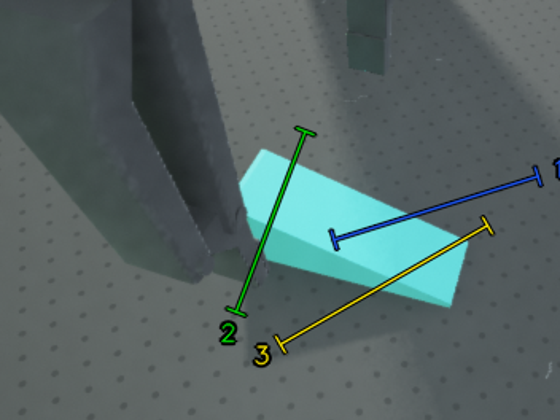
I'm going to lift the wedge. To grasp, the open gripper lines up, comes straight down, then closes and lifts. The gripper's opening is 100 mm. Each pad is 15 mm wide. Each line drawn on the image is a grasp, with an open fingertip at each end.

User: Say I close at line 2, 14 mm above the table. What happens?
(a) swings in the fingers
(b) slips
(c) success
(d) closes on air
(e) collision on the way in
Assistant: c
